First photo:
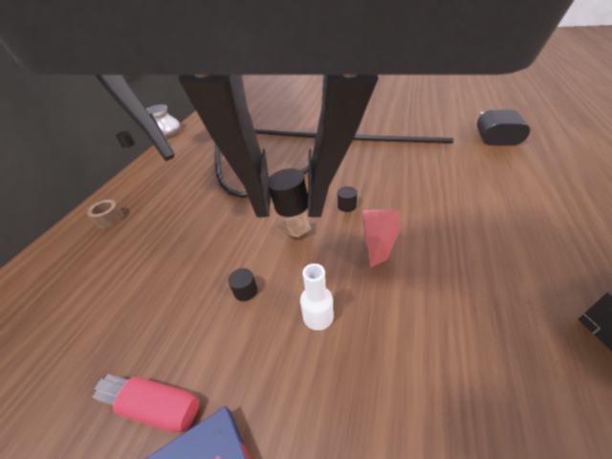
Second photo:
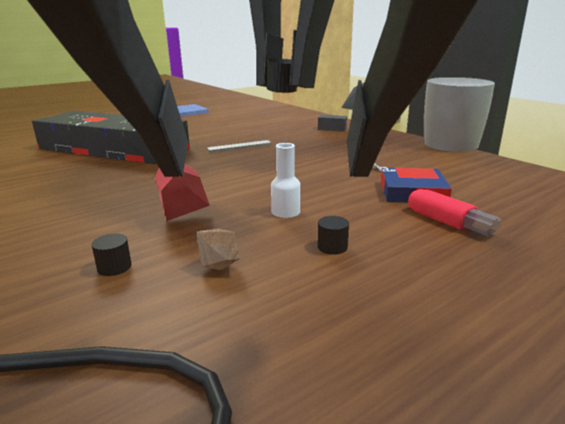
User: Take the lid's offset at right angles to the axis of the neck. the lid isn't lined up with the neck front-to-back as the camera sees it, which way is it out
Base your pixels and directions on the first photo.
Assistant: back, away from the camera
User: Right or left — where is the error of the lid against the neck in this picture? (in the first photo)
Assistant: Left
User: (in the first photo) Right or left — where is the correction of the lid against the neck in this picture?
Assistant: Right
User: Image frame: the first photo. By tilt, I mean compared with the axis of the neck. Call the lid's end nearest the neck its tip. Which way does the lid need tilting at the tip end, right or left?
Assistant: Left
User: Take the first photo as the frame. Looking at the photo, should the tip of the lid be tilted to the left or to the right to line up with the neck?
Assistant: To the left.
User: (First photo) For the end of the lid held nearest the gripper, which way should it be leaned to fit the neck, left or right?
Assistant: right
